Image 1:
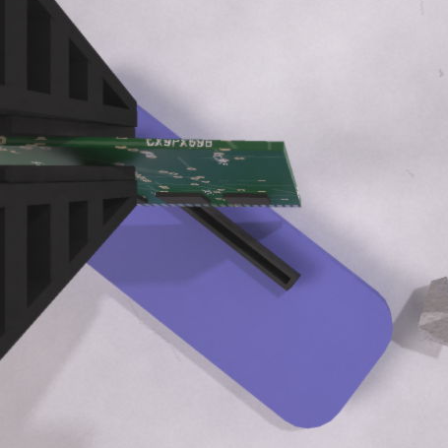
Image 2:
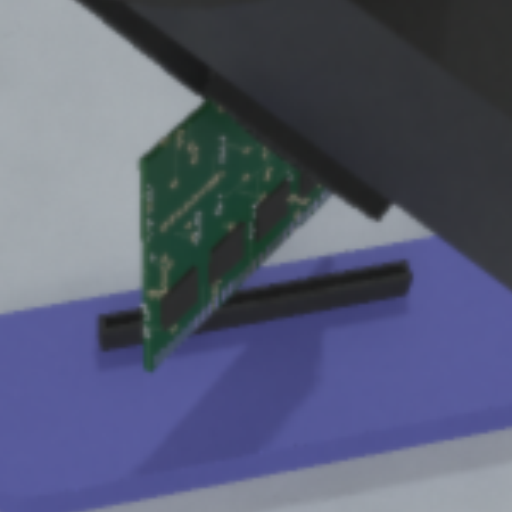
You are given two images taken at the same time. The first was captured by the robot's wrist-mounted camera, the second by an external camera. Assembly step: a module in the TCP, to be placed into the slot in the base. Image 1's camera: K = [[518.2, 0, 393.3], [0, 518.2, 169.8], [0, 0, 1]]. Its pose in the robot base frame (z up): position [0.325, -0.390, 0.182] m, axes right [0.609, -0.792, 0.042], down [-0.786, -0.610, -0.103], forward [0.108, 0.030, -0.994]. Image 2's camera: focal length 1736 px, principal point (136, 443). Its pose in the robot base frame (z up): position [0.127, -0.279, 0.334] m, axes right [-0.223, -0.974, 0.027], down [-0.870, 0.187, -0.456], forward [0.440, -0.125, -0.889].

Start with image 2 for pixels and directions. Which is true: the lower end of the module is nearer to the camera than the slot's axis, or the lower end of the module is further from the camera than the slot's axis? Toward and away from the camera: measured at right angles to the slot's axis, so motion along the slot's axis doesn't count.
Nearer

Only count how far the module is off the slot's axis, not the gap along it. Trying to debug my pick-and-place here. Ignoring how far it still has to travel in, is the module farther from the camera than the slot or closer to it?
Closer

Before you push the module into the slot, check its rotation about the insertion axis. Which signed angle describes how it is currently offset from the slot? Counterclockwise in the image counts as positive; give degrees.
+38°

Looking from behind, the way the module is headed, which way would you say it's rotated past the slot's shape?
Counterclockwise.

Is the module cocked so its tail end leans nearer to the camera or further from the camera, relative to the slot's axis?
Further

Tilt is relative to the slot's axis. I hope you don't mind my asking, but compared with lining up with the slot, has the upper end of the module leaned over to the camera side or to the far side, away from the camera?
Far side

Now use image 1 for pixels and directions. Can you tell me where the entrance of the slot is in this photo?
(198, 210)

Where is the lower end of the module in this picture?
(178, 203)

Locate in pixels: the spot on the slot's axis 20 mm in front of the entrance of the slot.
(169, 208)

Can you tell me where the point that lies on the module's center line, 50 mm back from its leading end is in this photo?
(90, 151)

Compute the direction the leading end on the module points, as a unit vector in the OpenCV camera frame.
[-0.12, 0.23, 0.97]

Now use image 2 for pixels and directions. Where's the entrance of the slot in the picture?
(256, 295)

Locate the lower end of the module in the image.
(246, 274)

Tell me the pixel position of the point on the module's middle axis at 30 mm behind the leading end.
(252, 165)

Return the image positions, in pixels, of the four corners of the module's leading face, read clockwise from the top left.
(147, 366), (332, 186), (339, 189), (154, 370)

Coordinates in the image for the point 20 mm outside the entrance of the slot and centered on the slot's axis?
(266, 239)

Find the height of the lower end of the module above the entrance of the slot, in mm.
9 mm

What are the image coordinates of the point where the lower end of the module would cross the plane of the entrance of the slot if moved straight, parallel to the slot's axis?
(243, 298)

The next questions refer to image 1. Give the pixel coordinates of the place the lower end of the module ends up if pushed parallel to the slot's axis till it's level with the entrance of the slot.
(190, 204)

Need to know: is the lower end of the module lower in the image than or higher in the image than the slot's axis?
Higher
